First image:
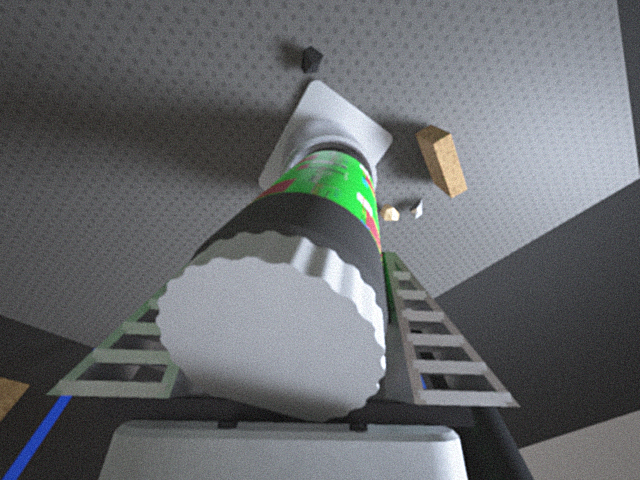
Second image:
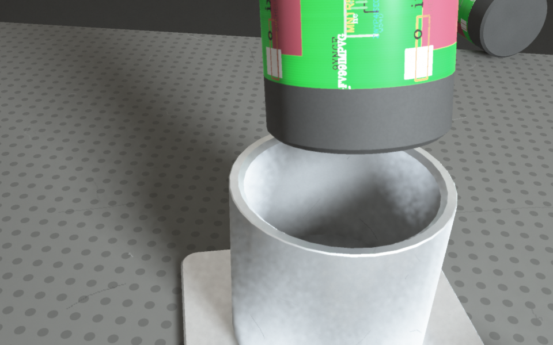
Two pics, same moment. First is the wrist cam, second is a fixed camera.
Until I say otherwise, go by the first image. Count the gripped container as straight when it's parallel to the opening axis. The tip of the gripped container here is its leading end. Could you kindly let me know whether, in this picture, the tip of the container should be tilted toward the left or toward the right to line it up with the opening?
The tip should be tilted toward the left.

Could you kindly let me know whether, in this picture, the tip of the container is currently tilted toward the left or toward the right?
The tip is tilted toward the right.

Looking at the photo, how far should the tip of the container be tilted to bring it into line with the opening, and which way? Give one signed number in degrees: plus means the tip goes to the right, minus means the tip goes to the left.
-11°

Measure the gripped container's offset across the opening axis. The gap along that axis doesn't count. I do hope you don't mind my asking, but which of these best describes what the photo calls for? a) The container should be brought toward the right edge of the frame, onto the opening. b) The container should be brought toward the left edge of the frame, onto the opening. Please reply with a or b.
b

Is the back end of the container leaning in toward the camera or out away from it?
toward

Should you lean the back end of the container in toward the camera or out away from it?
away

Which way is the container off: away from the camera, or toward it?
toward
